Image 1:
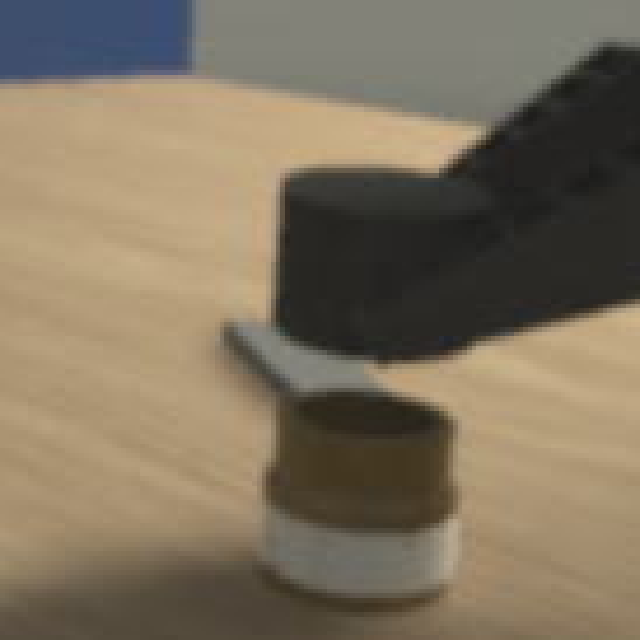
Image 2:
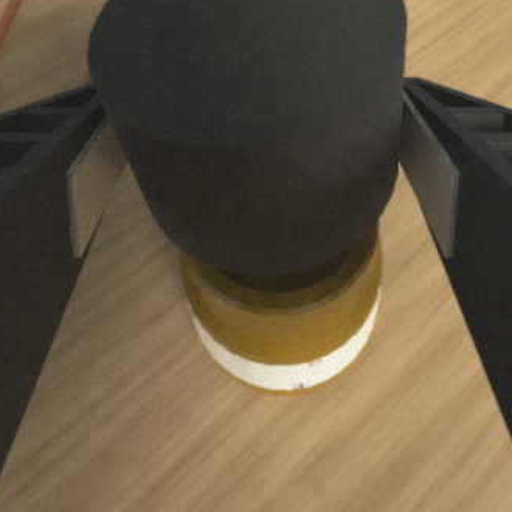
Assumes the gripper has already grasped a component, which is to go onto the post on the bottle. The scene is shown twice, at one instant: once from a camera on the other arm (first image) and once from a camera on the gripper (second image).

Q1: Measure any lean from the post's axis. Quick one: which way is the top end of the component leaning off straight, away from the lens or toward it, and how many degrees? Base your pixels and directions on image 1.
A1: Toward the lens, 3°
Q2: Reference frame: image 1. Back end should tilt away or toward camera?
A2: away
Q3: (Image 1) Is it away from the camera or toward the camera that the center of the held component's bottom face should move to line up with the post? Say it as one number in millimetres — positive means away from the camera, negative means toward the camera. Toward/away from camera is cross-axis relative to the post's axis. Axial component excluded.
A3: 1
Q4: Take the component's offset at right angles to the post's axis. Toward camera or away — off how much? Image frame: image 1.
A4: 1 mm toward the camera.
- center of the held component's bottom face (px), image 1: (373, 329)
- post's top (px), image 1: (366, 414)
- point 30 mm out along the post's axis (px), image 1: (377, 273)
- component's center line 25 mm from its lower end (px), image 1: (384, 210)
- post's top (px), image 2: (277, 209)
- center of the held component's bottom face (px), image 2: (268, 150)
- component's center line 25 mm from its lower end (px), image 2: (249, 41)
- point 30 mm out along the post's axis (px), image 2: (269, 105)
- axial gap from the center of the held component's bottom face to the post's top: 18 mm
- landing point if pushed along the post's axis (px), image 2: (273, 209)
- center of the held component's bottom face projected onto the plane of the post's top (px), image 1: (366, 415)
